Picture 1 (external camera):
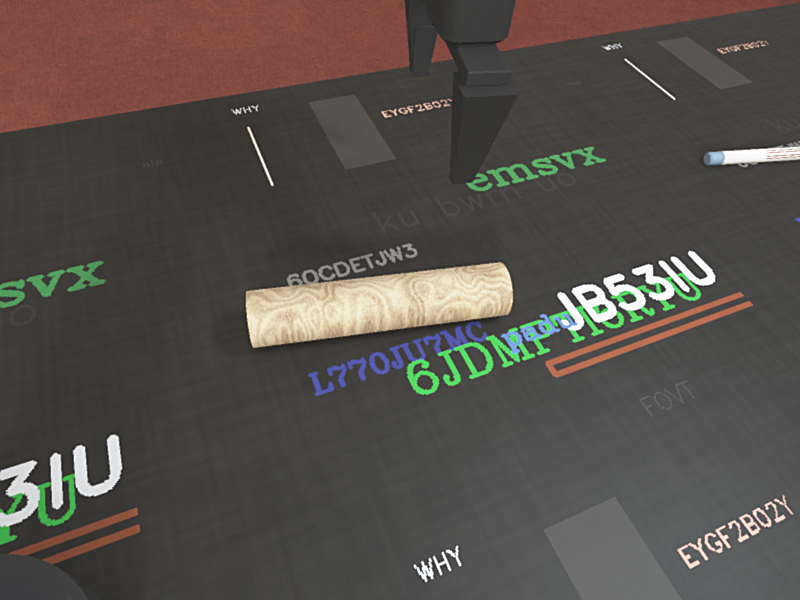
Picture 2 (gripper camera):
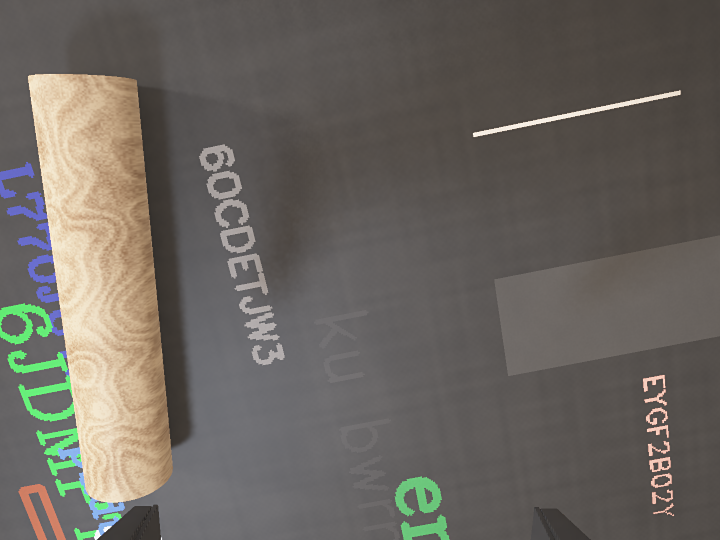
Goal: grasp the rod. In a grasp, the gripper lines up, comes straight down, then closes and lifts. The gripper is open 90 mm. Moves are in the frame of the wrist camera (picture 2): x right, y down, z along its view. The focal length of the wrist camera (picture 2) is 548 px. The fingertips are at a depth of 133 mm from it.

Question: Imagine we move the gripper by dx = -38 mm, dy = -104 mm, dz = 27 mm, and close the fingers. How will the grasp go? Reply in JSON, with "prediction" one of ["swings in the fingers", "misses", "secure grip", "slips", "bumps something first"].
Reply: {"prediction": "bumps something first"}
